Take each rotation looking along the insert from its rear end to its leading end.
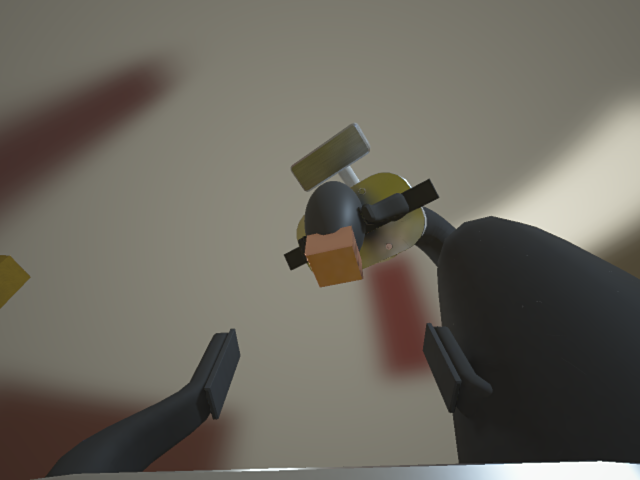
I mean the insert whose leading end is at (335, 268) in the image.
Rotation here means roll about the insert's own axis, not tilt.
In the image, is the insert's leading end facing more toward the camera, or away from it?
toward

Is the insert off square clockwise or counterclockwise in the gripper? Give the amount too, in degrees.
17° counterclockwise
